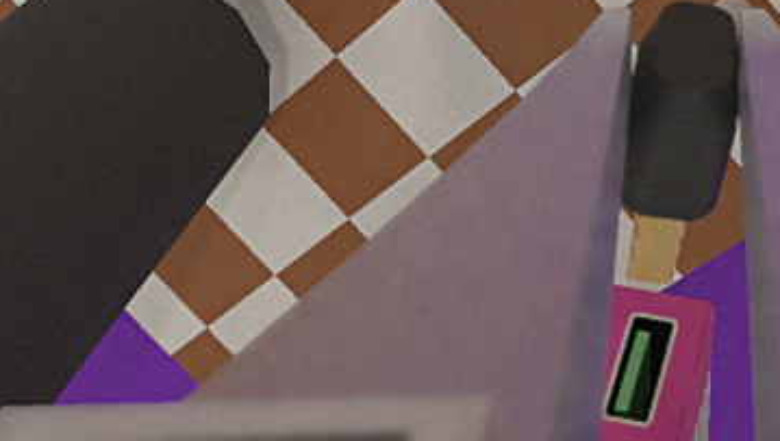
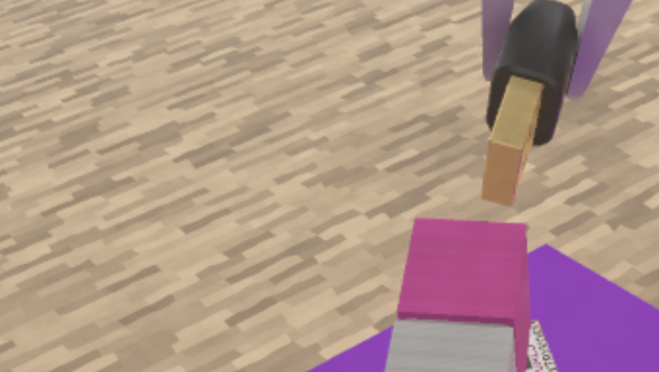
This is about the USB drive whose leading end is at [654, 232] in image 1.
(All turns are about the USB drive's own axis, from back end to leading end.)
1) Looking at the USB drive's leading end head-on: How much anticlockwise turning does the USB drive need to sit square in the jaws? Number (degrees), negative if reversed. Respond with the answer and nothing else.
-3
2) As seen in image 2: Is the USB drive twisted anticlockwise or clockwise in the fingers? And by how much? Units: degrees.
anticlockwise, 3 degrees
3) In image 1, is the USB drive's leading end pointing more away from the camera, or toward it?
away
